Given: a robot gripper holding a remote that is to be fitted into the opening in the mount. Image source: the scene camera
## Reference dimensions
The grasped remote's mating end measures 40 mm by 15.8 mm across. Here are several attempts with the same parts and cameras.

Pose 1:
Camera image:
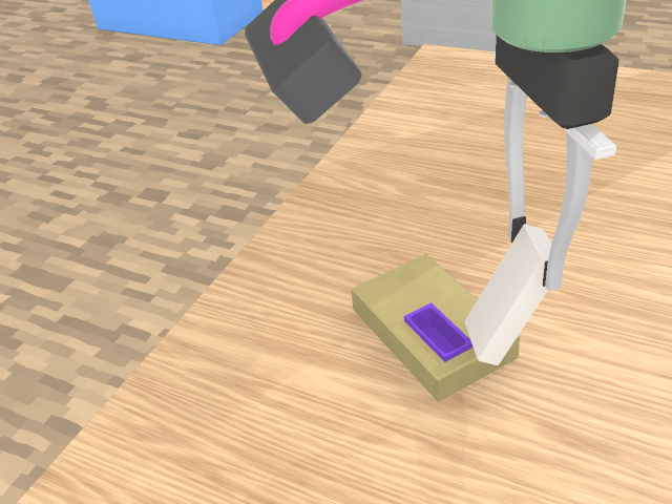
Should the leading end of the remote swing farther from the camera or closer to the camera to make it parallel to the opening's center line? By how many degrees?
Farther, 12°
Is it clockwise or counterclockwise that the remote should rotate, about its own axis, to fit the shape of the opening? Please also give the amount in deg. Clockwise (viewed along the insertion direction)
Counterclockwise, 26°
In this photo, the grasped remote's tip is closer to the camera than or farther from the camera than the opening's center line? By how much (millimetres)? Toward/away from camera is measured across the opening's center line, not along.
Closer, 19.5 mm
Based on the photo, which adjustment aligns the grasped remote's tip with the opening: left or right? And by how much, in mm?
Left, 28.5 mm
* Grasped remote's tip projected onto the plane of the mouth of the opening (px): (480, 350)

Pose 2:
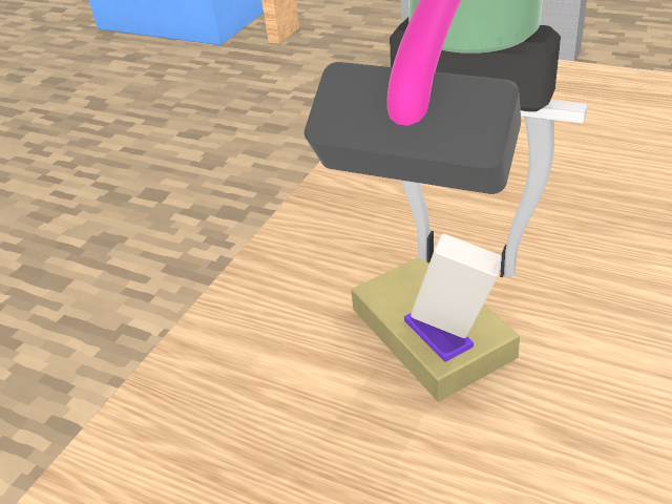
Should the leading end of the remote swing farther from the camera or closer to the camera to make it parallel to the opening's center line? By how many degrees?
Closer, 17°
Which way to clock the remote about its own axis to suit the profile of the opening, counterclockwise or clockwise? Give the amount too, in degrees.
Clockwise, 37°
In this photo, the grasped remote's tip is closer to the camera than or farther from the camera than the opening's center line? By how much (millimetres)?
Farther, 1.4 mm
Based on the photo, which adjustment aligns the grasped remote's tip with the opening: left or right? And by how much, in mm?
Left, 2.3 mm
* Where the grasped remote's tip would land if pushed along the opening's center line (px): (441, 327)

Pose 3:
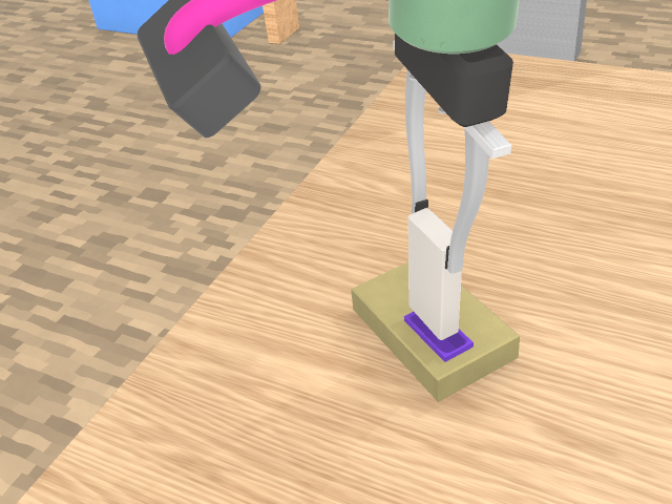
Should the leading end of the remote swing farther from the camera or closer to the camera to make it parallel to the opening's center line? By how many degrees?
Closer, 3°
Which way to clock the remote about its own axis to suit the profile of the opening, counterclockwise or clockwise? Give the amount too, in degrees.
Counterclockwise, 2°
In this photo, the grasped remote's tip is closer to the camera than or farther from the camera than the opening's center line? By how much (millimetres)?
Farther, 5.6 mm
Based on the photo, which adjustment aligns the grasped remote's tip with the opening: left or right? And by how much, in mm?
Right, 3.0 mm
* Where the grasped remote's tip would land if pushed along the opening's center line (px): (433, 322)

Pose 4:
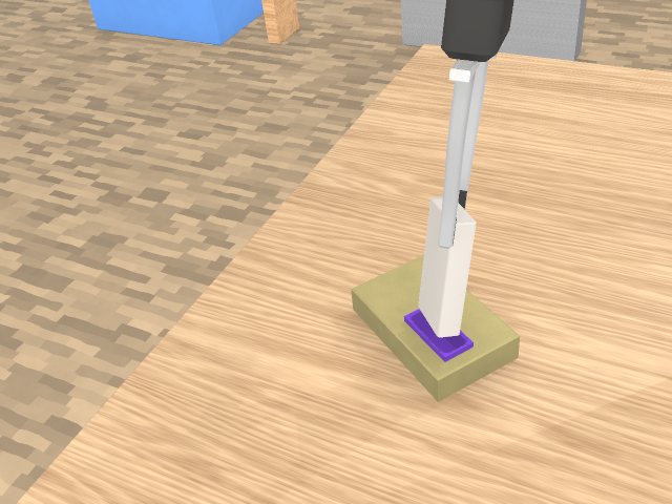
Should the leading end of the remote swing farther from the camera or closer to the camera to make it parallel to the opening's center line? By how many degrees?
Farther, 12°
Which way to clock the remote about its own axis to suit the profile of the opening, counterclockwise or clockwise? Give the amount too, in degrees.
Counterclockwise, 16°
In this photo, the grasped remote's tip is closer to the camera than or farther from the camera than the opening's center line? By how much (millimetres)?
Closer, 4.7 mm
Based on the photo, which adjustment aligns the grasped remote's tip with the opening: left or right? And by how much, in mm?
Left, 0.3 mm
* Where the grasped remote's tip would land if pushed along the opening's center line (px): (438, 333)

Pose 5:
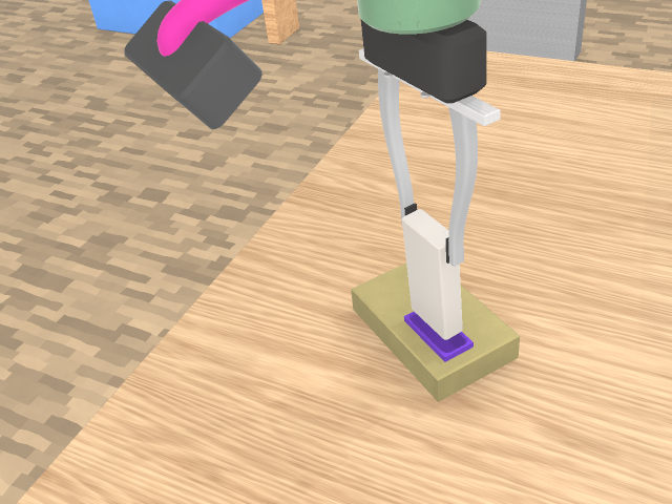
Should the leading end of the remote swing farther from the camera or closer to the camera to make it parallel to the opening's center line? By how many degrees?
Closer, 2°
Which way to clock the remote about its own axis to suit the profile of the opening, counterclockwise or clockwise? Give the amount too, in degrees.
Clockwise, 1°
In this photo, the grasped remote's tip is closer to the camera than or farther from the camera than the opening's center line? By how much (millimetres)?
Farther, 5.9 mm
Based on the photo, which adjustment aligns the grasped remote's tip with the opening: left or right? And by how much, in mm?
Right, 0.7 mm
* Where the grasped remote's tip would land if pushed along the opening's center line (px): (436, 322)

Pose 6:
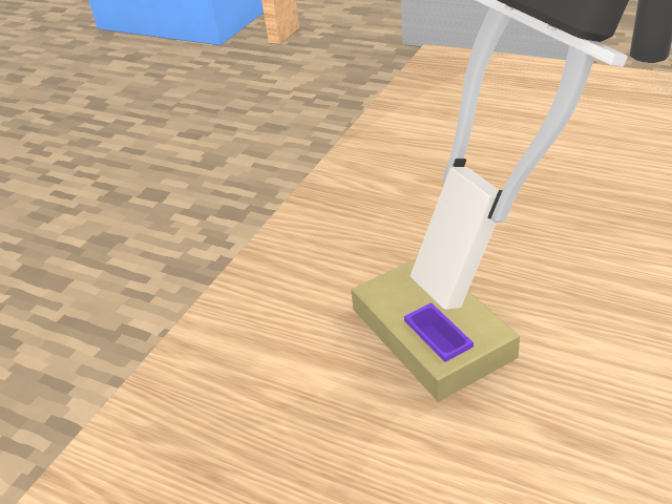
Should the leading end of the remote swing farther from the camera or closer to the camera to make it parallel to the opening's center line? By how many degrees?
Farther, 13°
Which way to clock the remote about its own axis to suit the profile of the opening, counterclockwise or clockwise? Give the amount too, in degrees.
0°
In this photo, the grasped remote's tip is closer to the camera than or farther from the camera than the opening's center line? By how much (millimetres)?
Farther, 2.0 mm
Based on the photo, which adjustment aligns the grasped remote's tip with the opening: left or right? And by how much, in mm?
Right, 1.5 mm
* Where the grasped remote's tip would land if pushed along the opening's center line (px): (435, 326)

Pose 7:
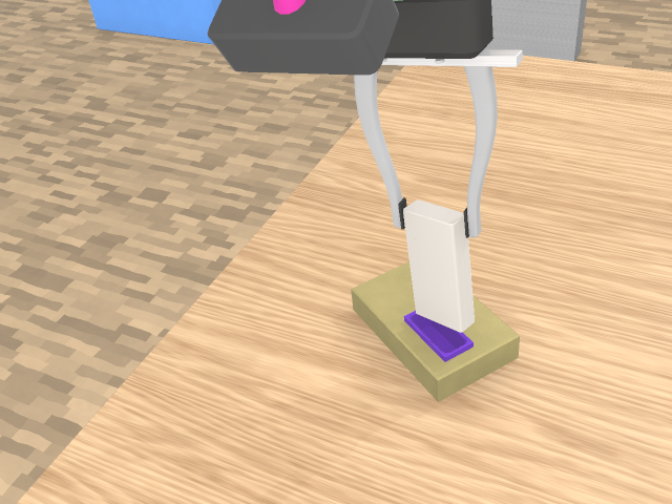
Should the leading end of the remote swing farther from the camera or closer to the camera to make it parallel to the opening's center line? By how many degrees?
Farther, 8°
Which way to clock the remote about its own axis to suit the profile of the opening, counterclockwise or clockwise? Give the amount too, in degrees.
Clockwise, 16°
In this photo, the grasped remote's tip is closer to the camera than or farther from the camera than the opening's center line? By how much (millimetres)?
Closer, 1.2 mm
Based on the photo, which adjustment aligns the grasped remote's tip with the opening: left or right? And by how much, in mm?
Left, 4.9 mm
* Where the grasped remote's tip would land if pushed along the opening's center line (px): (444, 329)

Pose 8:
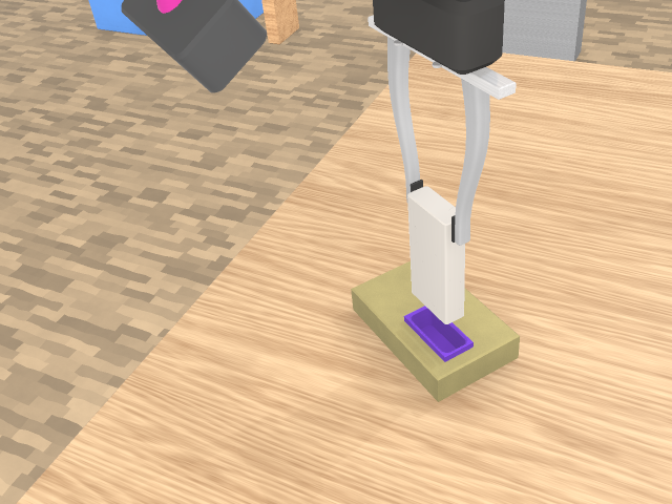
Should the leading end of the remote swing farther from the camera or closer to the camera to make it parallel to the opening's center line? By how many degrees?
0°
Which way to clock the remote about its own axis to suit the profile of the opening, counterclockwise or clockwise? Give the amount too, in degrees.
0°
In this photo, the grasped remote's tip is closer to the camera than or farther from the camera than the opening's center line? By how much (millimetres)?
0.0 mm
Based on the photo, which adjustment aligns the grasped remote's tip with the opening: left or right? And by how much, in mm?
0.0 mm
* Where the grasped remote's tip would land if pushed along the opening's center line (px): (437, 328)
